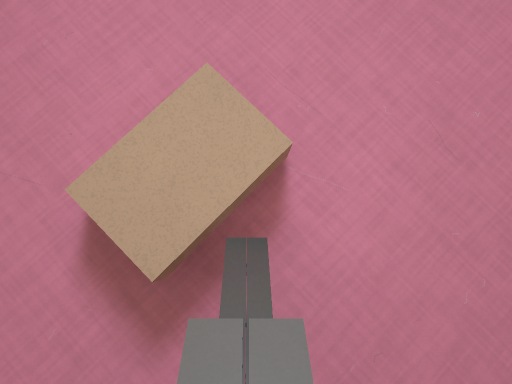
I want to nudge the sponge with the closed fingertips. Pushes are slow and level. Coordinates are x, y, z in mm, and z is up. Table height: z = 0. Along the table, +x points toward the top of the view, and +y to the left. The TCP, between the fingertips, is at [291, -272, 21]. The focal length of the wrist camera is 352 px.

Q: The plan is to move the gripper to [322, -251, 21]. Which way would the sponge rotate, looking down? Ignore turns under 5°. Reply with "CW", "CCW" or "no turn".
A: no turn

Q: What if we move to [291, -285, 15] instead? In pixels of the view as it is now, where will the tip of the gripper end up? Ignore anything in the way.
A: [271, 252]
